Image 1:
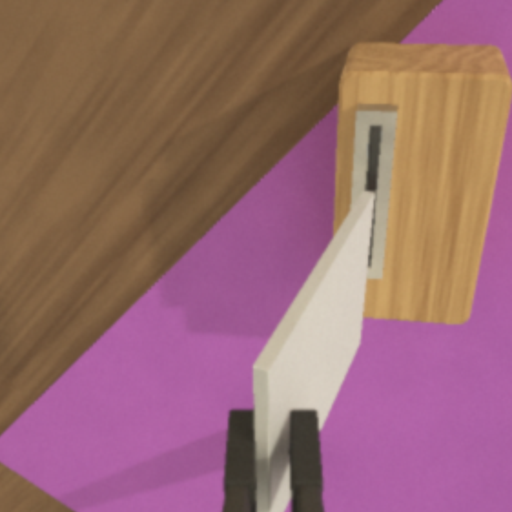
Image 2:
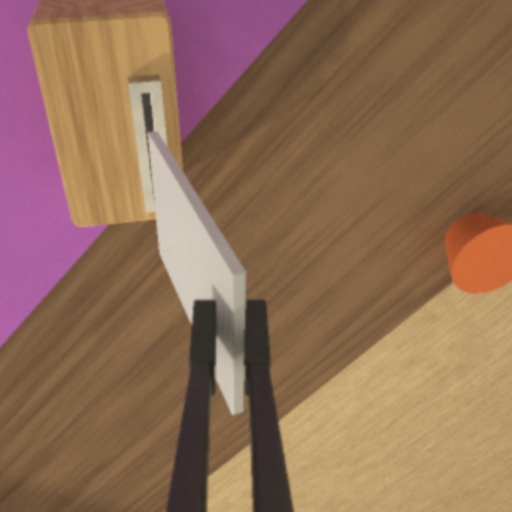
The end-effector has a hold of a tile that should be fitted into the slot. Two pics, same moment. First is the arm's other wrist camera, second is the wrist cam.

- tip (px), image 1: (361, 272)
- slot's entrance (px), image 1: (370, 201)
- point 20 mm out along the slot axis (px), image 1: (366, 231)
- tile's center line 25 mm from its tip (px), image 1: (334, 323)
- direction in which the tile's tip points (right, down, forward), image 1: [0.34, -0.59, 0.73]
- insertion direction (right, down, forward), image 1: [0.17, -0.62, 0.77]
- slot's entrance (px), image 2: (152, 151)
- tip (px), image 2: (158, 196)
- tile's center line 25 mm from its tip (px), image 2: (180, 238)
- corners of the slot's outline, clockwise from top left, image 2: (141, 93), (150, 93), (162, 202), (154, 203)
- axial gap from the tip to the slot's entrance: 38 mm
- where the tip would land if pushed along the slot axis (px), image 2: (151, 145)
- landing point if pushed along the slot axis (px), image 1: (369, 209)

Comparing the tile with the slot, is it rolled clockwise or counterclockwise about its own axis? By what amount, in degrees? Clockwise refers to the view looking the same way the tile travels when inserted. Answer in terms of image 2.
1.2° clockwise

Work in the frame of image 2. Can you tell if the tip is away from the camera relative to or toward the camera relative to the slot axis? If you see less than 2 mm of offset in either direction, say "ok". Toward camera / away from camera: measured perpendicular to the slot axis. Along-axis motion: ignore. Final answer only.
toward

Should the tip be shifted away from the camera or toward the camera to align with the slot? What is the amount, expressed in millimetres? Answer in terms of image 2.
3 mm away

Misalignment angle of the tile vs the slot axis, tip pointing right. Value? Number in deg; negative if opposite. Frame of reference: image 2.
-10.6

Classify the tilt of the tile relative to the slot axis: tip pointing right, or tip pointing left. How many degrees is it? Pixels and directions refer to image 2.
10.6° left
